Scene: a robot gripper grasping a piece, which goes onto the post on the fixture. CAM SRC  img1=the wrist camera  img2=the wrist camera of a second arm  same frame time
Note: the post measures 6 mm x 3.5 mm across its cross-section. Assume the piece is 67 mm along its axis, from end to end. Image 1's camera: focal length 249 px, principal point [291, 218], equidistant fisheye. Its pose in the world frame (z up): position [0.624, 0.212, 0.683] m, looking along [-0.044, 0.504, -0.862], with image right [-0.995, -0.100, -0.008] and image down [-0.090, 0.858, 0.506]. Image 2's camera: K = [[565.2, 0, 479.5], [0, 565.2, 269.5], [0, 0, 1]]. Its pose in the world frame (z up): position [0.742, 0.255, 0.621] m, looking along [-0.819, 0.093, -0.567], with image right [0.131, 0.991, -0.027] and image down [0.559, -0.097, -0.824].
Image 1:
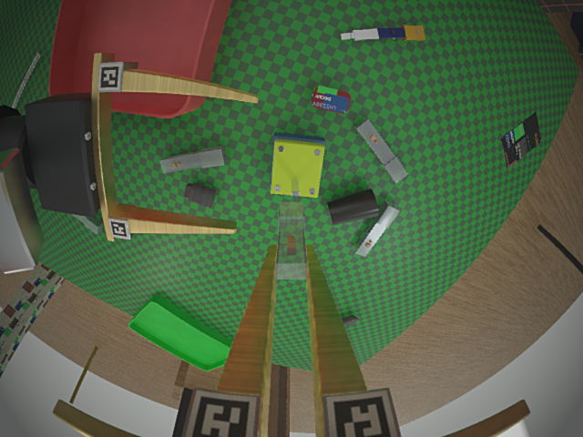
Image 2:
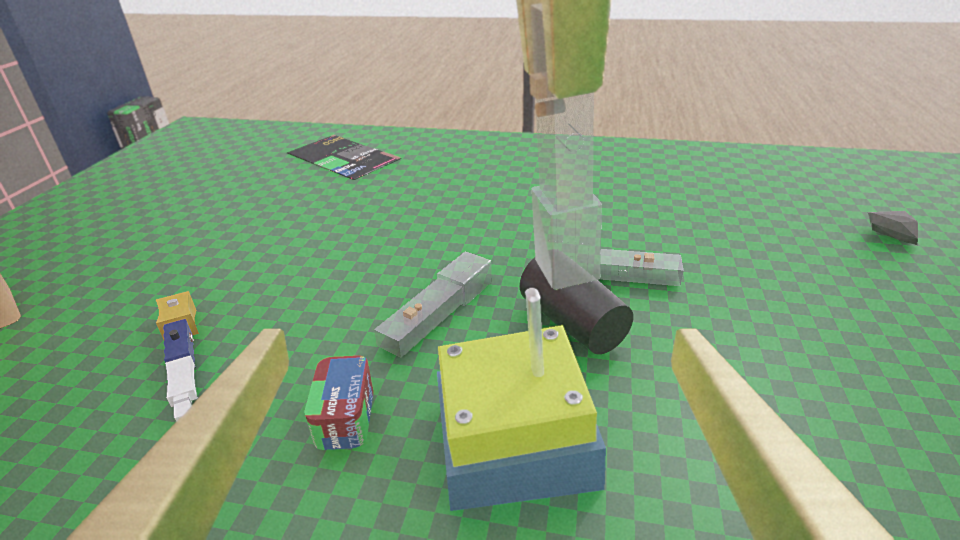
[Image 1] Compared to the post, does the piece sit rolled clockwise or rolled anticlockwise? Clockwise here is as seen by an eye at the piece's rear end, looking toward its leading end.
anticlockwise
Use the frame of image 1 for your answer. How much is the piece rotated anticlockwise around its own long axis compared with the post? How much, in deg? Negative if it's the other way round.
+6
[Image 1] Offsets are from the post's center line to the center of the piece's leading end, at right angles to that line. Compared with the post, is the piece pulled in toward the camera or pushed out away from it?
Pushed out
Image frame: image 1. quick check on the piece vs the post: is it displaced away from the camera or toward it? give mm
away from the camera, 9 mm
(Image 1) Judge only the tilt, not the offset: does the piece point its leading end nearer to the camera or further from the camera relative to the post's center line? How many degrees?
0°
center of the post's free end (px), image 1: [295, 194]
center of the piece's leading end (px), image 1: [291, 210]
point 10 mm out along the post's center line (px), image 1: [295, 199]
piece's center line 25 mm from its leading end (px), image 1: [291, 228]
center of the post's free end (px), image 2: [532, 292]
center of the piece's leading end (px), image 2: [566, 269]
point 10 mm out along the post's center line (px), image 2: [530, 263]
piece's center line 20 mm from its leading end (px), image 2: [565, 205]
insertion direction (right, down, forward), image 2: [0.11, 0.81, 0.57]
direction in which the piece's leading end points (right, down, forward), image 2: [0.11, 0.81, 0.57]
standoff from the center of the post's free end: 8 mm
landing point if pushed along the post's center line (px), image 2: [567, 290]
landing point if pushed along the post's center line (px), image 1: [291, 206]
